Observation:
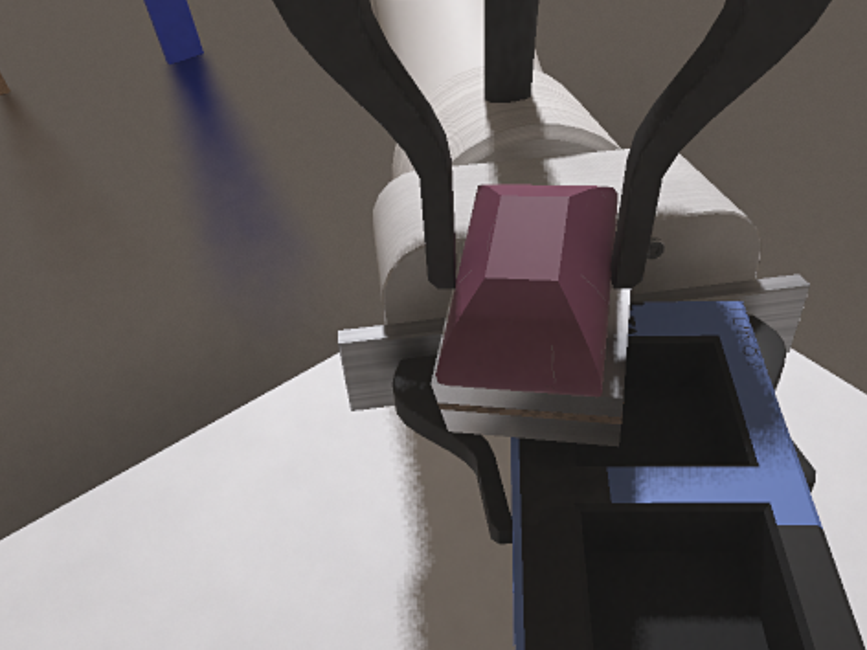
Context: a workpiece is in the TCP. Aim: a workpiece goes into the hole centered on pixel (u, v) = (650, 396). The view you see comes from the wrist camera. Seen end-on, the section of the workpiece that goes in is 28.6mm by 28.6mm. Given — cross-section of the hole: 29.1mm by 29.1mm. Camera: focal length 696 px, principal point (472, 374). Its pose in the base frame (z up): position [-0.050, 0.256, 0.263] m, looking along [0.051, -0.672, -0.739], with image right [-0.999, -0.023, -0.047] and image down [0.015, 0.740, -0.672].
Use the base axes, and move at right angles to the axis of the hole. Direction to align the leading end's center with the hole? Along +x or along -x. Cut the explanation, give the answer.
-x
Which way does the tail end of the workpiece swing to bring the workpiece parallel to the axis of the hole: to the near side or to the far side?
far side
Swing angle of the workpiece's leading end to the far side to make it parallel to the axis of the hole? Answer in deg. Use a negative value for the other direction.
-11
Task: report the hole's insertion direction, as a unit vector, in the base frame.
[0.01, 0.00, -1.00]
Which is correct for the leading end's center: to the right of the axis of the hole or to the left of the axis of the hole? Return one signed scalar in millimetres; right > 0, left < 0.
-19.8
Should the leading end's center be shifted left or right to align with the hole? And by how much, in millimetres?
right, 19.8 mm
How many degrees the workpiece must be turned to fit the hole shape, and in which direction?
9° counterclockwise
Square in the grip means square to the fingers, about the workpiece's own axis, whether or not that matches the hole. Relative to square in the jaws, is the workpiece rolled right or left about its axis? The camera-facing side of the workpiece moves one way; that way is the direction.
left
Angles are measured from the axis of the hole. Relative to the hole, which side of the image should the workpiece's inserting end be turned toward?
Left
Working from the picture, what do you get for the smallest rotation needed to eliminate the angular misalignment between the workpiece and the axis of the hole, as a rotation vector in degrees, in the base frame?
[10, -5, 0]
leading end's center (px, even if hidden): (541, 370)
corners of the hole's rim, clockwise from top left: (565, 340), (715, 338), (751, 461), (576, 462)
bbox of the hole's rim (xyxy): [565, 338, 751, 462]
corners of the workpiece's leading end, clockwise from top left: (479, 306), (623, 313), (614, 446), (454, 431)
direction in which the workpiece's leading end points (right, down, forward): [0.14, 0.52, 0.84]
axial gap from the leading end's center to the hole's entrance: 5.8 mm
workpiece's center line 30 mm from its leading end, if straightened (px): (548, 232)
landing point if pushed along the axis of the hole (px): (540, 392)
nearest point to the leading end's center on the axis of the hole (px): (655, 374)
